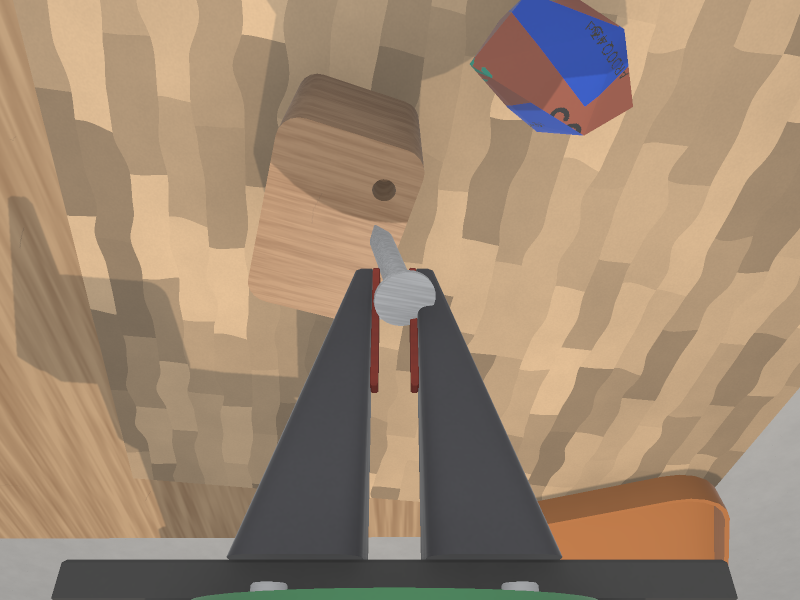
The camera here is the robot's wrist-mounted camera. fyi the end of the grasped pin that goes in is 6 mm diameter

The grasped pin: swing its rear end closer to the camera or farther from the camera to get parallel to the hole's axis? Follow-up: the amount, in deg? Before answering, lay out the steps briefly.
Tip at (375, 226)
30 mm back along its center line: (397, 281)
If it were straight, that would be at (371, 292)
The difference has a component of 9.7 px closer to the camera
At about 3.67 px/mm, that's 9.7 / 3.67 = 2.6 mm
Its rear end leans asin(2.6 / 30) = 5° that way, so its tip points farther from the camera
=> Farther, 5°
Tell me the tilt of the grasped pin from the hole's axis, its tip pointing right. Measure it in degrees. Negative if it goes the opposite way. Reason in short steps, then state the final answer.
Tip at (375, 226)
30 mm back along its center line: (397, 281)
If it were straight, that would be at (371, 292)
The difference has a component of 25.6 px right
At about 4.49 px/mm, that's 25.6 / 4.49 = 5.7 mm
Its rear end leans asin(5.7 / 30) = 11° that way, so its tip points left
=> -11
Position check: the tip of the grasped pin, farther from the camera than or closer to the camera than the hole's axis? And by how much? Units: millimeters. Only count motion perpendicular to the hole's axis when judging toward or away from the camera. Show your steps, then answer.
Tip at (375, 226), hole at (384, 190)
Gap along the axis ≈ 8.1 mm
Pushed straight in, it lands at (376, 212)
Its miss has a component of 22.4 px farther from the camera
Scale that way ≈ 3.31 px/mm
Offset = 22.4 / 3.31 = 6.8 mm
=> Farther, 6.8 mm
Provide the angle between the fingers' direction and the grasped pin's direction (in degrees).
27°
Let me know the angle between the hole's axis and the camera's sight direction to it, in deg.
25°
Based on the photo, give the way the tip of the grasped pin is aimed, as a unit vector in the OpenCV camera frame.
[-0.19, -0.53, 0.82]
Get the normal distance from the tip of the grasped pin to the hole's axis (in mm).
7.0 mm
